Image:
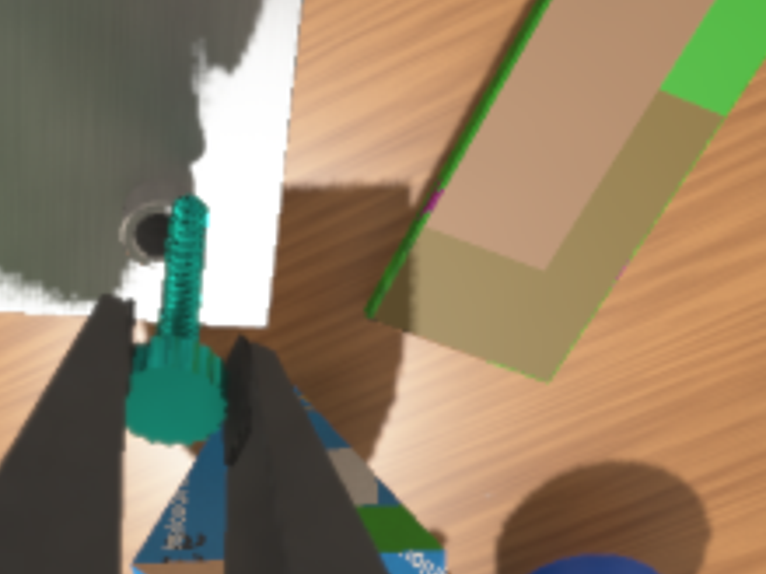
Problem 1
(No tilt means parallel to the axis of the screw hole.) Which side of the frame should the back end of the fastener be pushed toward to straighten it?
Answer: Right

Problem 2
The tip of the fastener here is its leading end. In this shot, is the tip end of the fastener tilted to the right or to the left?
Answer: It's tilted to the right.

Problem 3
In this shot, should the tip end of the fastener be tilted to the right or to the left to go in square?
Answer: It should be tilted to the left.

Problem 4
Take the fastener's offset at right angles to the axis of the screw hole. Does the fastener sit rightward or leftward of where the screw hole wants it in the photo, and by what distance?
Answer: Rightward, 4 mm

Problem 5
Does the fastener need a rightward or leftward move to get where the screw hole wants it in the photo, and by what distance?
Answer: Leftward, 4 mm

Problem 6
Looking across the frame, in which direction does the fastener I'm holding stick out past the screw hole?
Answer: To the right.

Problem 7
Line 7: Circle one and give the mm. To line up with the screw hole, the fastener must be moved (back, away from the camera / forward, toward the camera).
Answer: Back, away from the camera, 4 mm

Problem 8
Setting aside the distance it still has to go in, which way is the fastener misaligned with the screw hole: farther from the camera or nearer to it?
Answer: Nearer

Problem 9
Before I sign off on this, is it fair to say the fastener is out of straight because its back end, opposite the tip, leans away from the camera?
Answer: Yes
